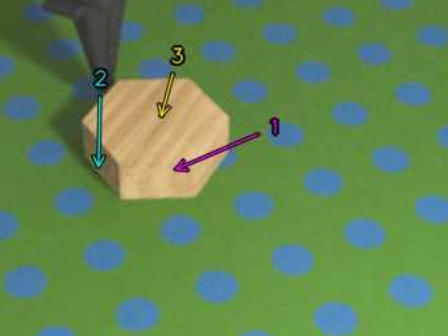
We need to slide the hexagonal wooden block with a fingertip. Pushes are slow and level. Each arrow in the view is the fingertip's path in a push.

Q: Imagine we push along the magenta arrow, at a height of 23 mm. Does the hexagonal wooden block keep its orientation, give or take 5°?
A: No.

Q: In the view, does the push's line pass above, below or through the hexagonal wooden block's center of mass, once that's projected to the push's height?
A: Below it

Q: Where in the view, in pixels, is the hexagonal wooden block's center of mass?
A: (156, 137)

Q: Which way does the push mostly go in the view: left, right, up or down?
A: left

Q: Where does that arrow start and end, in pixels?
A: From (258, 134) to (175, 169)
